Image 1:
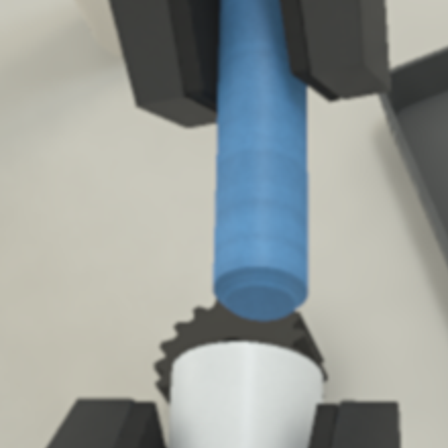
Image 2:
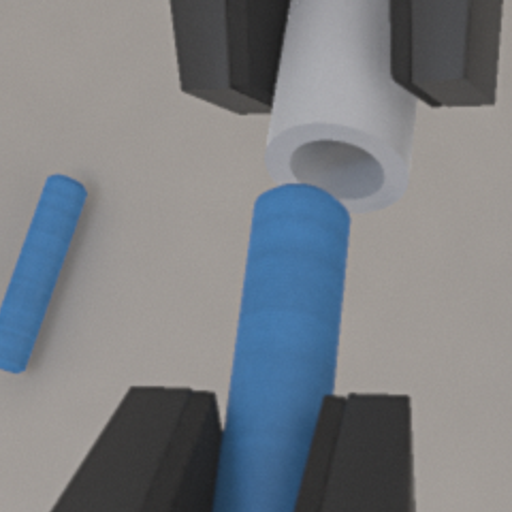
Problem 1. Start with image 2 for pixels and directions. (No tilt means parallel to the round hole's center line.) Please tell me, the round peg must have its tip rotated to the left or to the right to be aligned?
To the right.
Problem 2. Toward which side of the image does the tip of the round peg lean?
Left
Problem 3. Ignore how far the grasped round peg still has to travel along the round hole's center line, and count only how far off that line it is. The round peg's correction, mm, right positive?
3.0 mm
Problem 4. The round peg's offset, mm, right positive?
-3.0 mm
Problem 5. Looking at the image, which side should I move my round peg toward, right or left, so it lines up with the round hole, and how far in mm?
Right, 3.0 mm
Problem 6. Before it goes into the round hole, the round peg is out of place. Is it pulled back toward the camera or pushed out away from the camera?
Pulled back
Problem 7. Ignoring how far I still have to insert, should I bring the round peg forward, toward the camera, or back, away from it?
I should bring it back.
